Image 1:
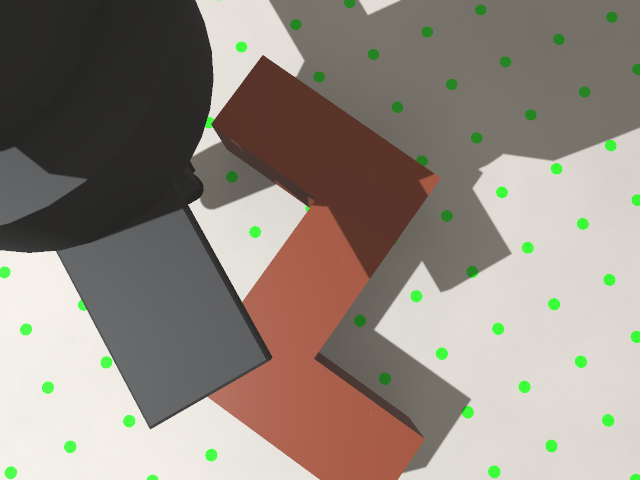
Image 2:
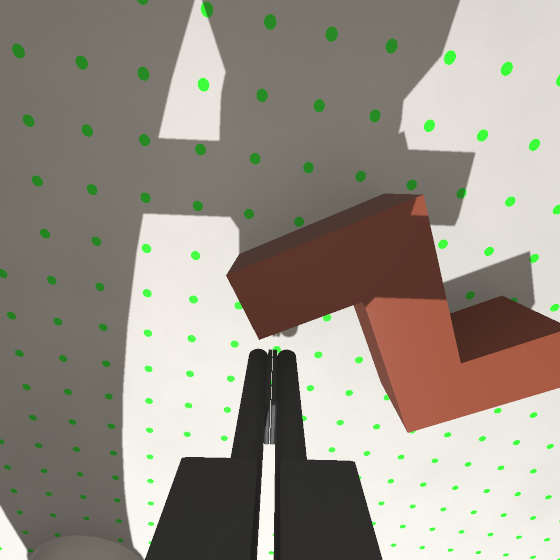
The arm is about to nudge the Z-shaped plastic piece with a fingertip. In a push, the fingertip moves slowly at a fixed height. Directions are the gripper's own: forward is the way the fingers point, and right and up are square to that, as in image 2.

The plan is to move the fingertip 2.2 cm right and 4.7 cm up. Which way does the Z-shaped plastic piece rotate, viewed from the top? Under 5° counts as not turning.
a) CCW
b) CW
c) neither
b
